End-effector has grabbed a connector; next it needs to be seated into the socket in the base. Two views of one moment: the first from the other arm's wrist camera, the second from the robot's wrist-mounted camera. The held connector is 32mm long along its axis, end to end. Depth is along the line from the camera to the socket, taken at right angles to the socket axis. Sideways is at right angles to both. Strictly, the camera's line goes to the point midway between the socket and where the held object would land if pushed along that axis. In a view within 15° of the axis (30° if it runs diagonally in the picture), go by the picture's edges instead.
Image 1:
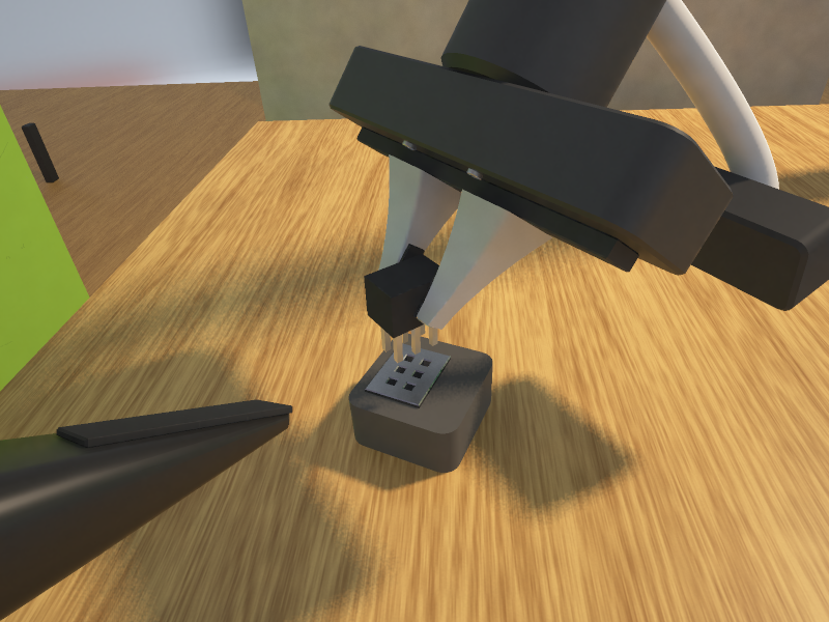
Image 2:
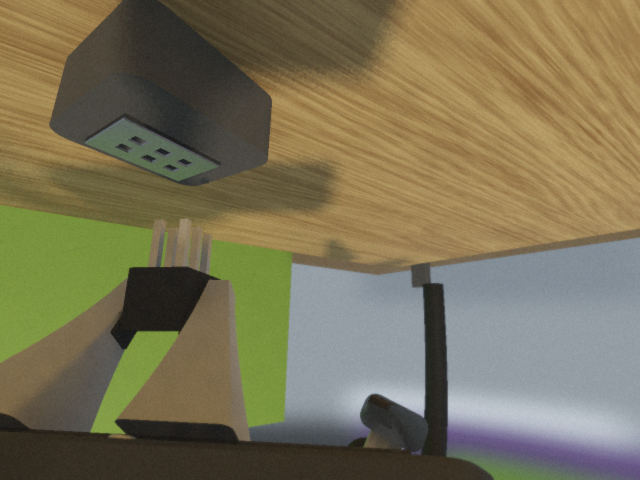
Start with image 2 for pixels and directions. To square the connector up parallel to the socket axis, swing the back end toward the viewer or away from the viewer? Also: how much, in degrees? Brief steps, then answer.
If it were straight, the connector would be seen about 76° from end-on
It's seen about 74° from end-on
Its back end leans 76 - 74 = 2° toward the viewer, so its leading end points away from the viewer
Final answer: Away, 2°
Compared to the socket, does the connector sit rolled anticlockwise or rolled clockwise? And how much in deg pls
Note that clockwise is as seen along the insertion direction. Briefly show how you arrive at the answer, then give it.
Across its leading end, its midline runs from (170, 228) to (201, 227)
Matched to the socket, that would run from (176, 230) to (195, 225)
So it's rolled about 29° clockwise
Final answer: Clockwise, 29°
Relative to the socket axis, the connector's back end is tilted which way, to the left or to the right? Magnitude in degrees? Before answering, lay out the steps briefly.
Leading end at (185, 228)
30 mm back along its center line: (175, 322)
If it were straight, that would be at (173, 322)
The difference has a component of 1.6 px to the right
At about 3.58 px/mm, that's 1.6 / 3.58 = 0.4 mm
Its back end leans asin(0.4 / 30) = 1° that way, so its leading end points to the left
Final answer: Right, 1°
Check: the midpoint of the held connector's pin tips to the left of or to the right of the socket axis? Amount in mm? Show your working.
Leading end at (185, 228), socket at (156, 155)
Gap along the axis ≈ 23.3 mm
Pushed straight in, it lands at (194, 163)
Its miss has a component of 39.1 px to the right
Scale that way ≈ 3.29 px/mm
Offset = 39.1 / 3.29 = 11.9 mm
Final answer: Right, 11.9 mm
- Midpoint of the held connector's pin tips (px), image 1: (410, 346)
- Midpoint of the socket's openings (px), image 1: (409, 371)
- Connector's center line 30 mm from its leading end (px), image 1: (407, 279)
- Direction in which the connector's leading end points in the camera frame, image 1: [0.02, 0.81, 0.59]
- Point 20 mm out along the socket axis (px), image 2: (146, 213)
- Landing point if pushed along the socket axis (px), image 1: (413, 391)
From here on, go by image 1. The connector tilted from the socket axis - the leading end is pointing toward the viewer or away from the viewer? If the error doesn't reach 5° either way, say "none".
none
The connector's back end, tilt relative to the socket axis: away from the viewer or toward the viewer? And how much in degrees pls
Toward, 1°
